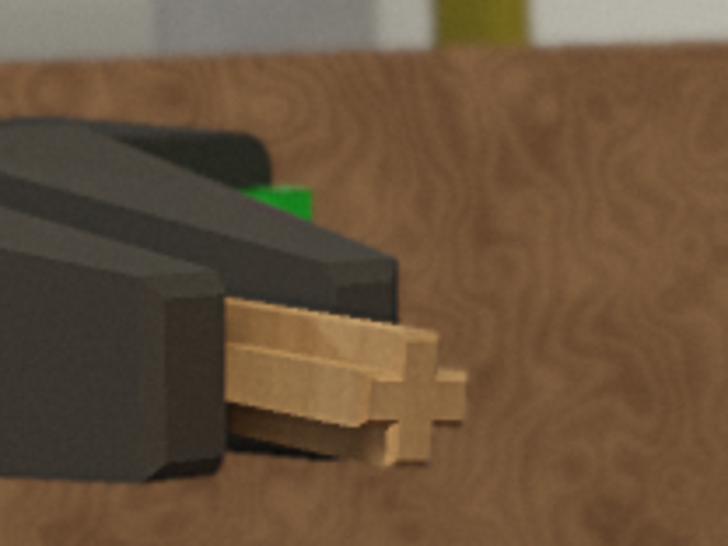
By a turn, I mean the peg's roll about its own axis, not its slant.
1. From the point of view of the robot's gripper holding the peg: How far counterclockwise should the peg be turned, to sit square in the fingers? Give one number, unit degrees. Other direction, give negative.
-5.4
